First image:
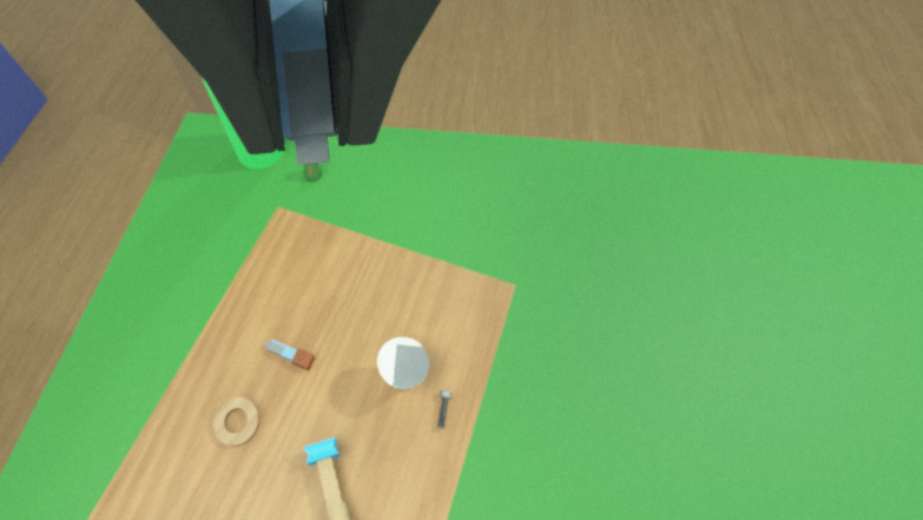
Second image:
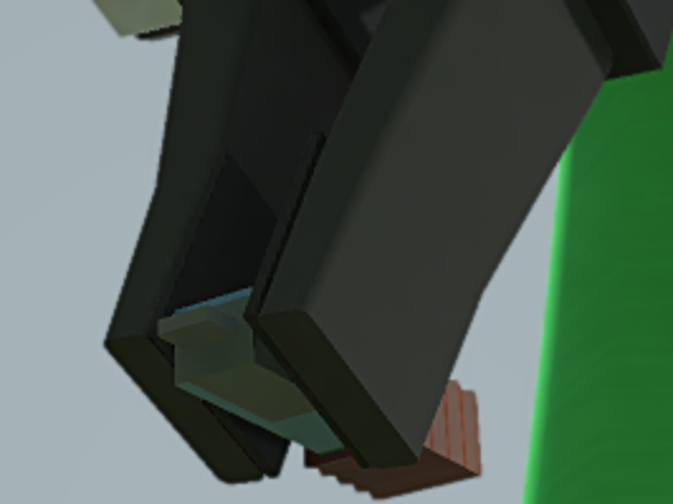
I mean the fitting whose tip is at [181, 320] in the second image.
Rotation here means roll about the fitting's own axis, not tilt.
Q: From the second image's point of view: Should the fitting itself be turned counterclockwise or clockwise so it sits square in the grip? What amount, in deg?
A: 7 degrees clockwise
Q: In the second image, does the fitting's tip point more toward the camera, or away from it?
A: toward
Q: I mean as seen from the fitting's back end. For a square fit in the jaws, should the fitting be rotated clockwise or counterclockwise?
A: counterclockwise
